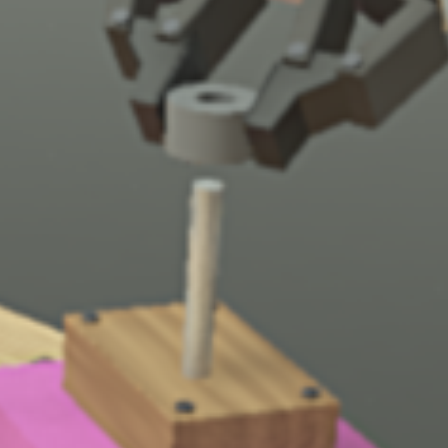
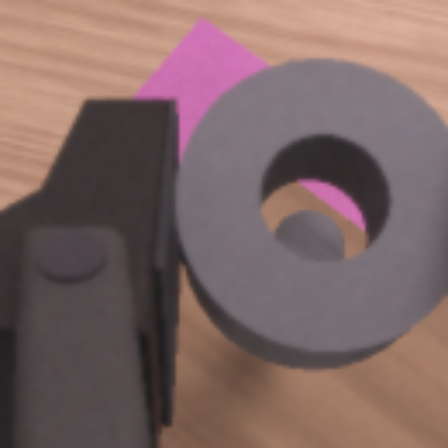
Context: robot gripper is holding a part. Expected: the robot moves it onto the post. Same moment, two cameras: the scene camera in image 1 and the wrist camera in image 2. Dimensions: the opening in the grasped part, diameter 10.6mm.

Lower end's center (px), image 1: (213, 150)
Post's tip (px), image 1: (208, 185)
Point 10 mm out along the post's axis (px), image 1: (210, 147)
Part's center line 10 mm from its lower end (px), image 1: (215, 112)
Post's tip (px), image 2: (308, 246)
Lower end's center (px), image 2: (310, 235)
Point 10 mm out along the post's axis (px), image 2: (316, 225)
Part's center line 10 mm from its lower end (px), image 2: (320, 208)
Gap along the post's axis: 9.0 mm
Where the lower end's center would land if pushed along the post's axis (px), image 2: (303, 253)
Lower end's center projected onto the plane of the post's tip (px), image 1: (211, 184)
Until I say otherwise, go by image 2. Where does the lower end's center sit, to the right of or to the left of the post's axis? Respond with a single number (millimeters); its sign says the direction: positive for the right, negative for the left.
-0.5
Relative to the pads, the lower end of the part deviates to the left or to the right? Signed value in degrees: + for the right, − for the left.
-1
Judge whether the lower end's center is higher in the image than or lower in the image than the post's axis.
Lower
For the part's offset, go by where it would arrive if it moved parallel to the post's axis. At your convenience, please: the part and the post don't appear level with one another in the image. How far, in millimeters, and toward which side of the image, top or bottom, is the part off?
Toward the bottom, 0.8 mm
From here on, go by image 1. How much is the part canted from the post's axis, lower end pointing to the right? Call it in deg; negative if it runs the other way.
+1
